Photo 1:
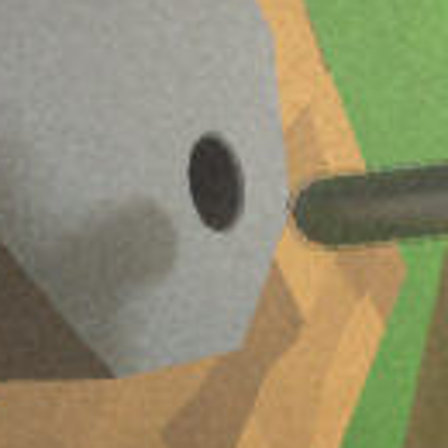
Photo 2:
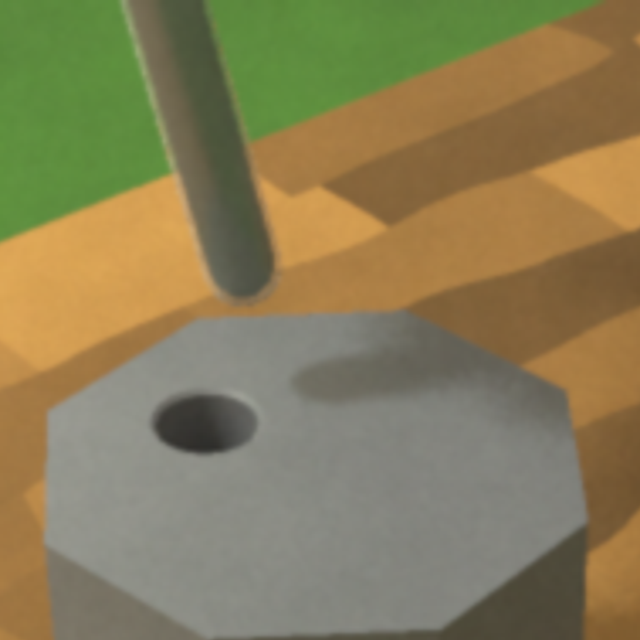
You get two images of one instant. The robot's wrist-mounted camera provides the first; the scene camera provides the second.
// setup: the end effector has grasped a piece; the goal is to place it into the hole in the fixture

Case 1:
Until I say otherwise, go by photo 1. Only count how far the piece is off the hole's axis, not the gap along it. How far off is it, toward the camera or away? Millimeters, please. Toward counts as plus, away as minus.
+5.8 mm

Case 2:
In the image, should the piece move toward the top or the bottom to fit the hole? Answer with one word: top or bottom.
top

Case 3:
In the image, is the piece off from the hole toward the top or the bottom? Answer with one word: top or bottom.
bottom

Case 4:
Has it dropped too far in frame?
Yes

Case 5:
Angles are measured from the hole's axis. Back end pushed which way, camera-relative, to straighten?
Toward the camera.

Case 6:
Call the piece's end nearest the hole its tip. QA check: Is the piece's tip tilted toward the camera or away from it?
The tip is tilted 11.7° toward the camera.

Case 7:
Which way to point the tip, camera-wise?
Away from the camera.
